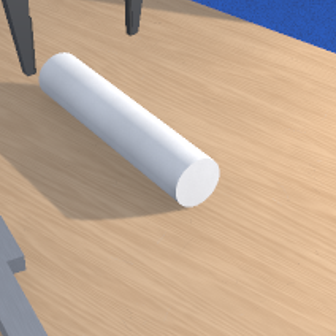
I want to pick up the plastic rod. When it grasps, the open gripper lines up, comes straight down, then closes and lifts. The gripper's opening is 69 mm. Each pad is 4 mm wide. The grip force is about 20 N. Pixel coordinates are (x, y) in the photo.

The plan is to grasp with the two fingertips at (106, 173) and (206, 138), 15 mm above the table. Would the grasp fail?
No
